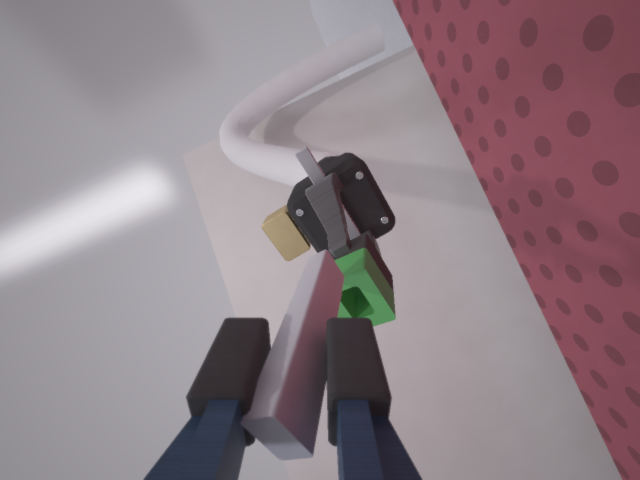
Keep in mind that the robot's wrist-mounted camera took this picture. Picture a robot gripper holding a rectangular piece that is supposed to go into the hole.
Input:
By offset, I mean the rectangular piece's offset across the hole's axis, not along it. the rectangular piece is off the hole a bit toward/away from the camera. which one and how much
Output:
toward, 13.9 mm
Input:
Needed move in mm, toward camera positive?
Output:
-13.9 mm
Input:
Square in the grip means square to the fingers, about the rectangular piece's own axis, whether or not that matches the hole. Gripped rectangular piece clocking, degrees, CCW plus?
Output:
+32°
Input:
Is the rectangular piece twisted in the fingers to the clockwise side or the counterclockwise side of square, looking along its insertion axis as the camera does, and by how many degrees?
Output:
the counterclockwise side, 32 degrees
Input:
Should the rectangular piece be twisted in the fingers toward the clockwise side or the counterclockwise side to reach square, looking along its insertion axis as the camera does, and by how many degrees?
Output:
the clockwise side, 32 degrees
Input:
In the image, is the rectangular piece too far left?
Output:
Yes
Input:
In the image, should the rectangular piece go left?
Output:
No
